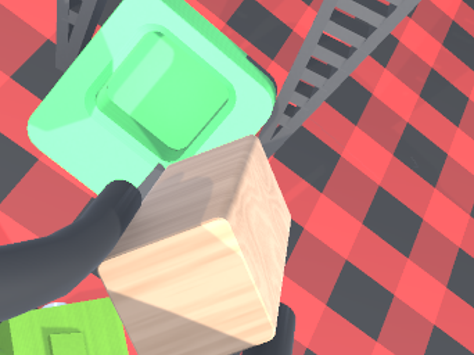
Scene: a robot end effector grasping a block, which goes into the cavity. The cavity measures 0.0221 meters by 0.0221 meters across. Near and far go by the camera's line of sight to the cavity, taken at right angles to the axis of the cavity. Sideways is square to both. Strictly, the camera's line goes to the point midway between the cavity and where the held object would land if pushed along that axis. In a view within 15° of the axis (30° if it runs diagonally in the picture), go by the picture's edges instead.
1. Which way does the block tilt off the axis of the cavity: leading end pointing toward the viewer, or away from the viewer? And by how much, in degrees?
Away, 3°

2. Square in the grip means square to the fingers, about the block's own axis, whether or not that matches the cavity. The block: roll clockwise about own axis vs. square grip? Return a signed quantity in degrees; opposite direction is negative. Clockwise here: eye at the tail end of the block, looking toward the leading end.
+28

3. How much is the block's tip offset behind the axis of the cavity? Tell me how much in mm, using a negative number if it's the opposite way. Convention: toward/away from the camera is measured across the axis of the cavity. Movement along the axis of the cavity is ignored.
+1

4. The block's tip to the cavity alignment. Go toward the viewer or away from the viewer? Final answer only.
Toward

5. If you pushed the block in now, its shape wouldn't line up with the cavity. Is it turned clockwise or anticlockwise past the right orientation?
It's turned clockwise past it.
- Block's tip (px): (229, 194)
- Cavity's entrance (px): (160, 99)
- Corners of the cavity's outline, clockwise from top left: (150, 25), (233, 95), (169, 170), (87, 104)
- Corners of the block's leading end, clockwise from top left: (162, 166), (256, 131), (293, 222), (202, 255)
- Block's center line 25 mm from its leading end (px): (213, 234)
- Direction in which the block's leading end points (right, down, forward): [-0.05, -0.28, 0.96]
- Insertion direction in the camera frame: [-0.03, -0.33, 0.94]
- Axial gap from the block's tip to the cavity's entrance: 28 mm
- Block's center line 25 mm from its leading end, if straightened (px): (210, 241)
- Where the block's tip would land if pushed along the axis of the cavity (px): (244, 155)
